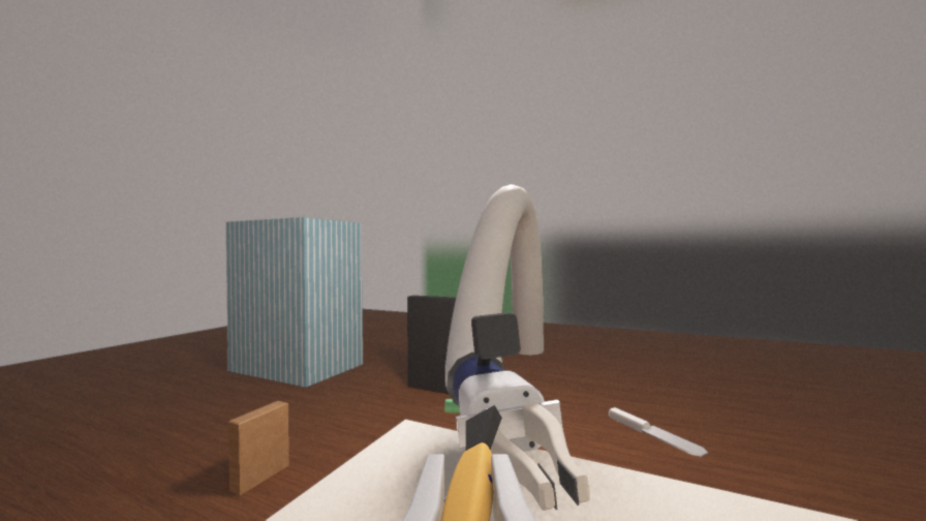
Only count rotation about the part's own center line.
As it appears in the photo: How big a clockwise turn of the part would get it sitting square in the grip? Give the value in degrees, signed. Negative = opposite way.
31
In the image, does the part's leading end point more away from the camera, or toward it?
Away
